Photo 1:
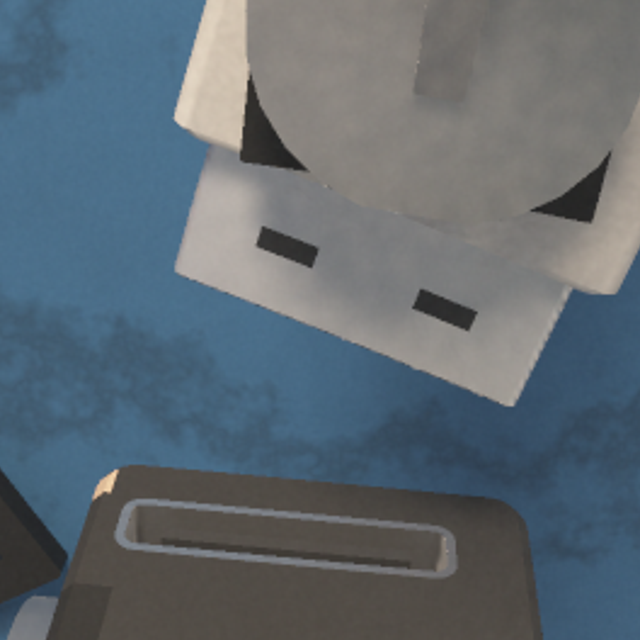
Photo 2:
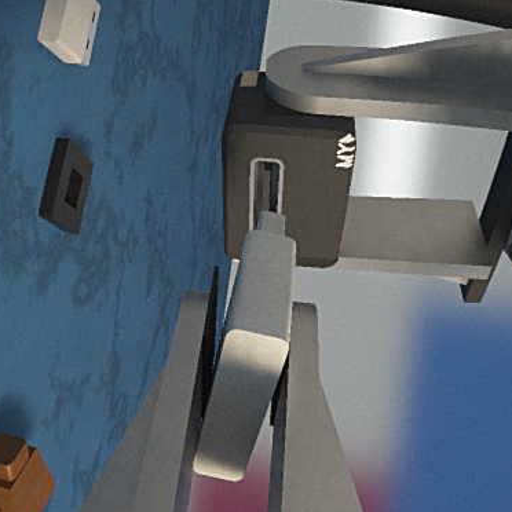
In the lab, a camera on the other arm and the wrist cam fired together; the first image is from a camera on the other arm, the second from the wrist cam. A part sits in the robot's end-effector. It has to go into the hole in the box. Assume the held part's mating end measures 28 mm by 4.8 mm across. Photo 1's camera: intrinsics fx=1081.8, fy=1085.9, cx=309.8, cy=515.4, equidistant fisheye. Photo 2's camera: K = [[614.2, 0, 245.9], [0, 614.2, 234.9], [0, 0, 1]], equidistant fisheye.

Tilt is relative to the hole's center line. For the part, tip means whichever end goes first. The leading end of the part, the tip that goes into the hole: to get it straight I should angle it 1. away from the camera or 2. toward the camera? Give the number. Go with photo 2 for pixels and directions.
2
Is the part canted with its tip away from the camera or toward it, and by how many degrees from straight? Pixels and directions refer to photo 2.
Tip away from the camera, 13°
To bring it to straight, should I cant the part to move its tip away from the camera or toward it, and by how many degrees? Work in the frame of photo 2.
Tip toward the camera, 13°
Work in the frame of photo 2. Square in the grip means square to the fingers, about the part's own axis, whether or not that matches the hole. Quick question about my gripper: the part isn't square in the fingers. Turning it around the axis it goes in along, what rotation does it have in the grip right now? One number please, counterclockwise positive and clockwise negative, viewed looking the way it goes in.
-7°
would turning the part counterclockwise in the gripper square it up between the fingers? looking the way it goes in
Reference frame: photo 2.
yes
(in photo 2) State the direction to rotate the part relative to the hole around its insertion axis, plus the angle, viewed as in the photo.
counterclockwise, 10°
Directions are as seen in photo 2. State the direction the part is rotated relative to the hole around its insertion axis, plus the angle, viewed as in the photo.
clockwise, 10°
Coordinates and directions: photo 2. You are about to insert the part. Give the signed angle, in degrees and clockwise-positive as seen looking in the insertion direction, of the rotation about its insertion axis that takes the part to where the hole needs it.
-10°
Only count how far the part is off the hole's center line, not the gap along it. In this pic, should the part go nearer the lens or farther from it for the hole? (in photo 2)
Farther
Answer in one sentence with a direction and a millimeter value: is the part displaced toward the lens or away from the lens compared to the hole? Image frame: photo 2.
It is displaced 3.5 mm toward the lens.
